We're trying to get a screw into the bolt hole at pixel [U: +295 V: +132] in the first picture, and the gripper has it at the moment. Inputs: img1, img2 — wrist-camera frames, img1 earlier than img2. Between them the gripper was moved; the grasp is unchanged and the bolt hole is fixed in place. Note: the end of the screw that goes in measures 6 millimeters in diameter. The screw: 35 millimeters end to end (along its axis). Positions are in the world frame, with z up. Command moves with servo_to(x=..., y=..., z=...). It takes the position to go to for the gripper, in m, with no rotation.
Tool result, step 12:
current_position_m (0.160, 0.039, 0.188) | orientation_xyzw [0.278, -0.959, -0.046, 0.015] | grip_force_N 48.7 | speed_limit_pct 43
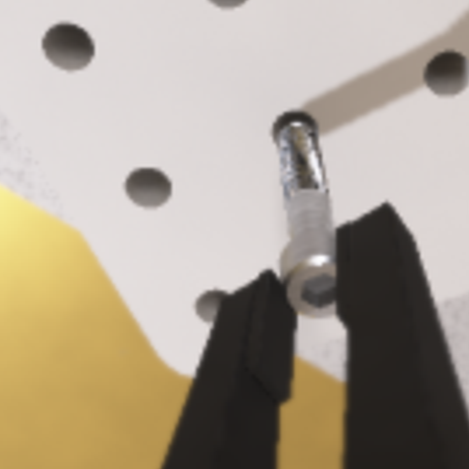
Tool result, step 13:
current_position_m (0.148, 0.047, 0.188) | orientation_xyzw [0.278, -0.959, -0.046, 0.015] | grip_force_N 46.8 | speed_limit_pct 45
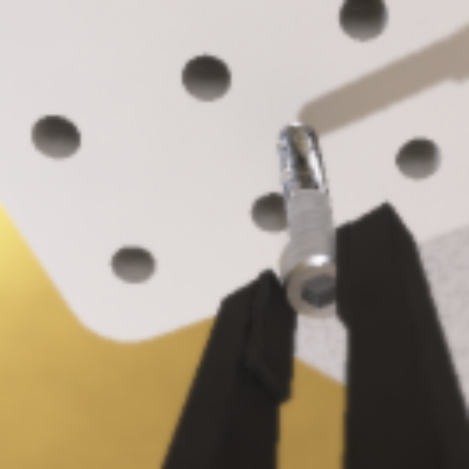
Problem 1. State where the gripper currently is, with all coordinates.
(0.148, 0.047, 0.188)
